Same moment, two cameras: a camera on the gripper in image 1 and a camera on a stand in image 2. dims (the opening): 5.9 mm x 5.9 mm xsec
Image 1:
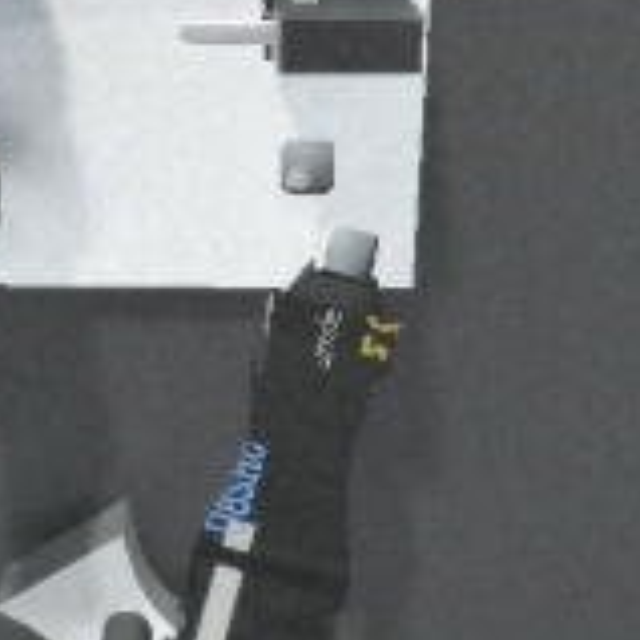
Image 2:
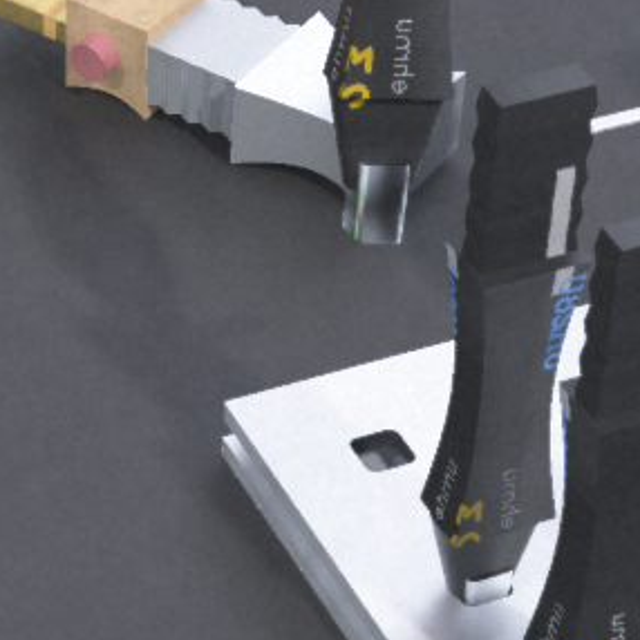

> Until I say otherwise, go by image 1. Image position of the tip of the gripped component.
[347, 250]
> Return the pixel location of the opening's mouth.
[307, 166]
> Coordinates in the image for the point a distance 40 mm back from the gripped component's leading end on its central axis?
[279, 528]
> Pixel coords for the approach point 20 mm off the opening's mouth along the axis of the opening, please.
[314, 213]
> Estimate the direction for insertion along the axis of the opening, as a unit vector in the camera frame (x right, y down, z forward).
[0.00, -0.46, 0.89]
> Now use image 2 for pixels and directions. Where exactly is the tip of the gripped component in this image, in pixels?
[372, 234]
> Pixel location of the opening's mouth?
[382, 450]
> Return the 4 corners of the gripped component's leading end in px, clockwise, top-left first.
[340, 225], [390, 225], [403, 243], [353, 242]
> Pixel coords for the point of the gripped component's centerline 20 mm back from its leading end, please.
[392, 39]
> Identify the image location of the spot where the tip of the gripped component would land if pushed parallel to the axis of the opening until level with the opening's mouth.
[353, 449]
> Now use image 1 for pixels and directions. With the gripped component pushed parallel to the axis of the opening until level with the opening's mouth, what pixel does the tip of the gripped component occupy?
[332, 179]
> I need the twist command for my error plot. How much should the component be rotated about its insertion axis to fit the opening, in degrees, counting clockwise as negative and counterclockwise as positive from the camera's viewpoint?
13°
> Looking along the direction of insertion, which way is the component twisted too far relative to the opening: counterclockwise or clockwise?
clockwise
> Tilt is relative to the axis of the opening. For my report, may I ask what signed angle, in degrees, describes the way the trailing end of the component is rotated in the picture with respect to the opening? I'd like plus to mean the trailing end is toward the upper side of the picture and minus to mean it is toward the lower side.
-16°
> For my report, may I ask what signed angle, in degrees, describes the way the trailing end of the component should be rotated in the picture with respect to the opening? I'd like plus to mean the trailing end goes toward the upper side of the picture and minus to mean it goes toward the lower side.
+16°
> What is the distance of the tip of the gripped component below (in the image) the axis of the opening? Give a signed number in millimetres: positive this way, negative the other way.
1.3
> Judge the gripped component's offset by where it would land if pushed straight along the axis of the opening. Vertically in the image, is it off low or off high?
Low
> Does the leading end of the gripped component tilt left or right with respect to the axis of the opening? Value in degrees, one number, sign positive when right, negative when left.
10
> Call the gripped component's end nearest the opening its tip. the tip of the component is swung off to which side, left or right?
right
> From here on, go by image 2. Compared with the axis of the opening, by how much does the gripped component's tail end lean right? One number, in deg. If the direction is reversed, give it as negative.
1
